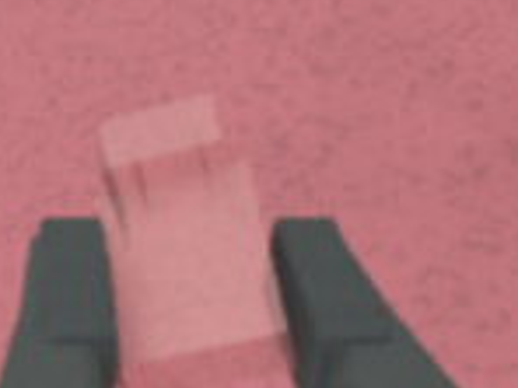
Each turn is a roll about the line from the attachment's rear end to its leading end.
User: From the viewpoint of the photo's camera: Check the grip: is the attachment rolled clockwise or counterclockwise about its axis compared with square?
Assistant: Counterclockwise

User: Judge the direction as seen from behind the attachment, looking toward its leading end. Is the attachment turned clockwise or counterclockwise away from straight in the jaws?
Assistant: Counterclockwise

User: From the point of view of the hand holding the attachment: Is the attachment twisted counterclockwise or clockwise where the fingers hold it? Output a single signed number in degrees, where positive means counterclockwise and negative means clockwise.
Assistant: 20

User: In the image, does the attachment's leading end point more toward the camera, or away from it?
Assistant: Away

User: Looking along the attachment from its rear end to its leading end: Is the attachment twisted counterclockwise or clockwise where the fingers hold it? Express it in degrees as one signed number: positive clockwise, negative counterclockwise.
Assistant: -20
